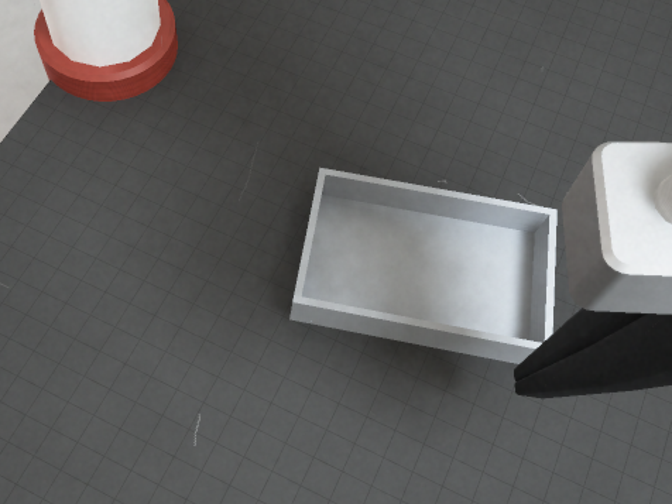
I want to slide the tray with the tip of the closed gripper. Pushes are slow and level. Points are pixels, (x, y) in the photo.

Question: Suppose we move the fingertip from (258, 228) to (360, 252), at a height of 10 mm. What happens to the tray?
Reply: It slides along with almost no turn.
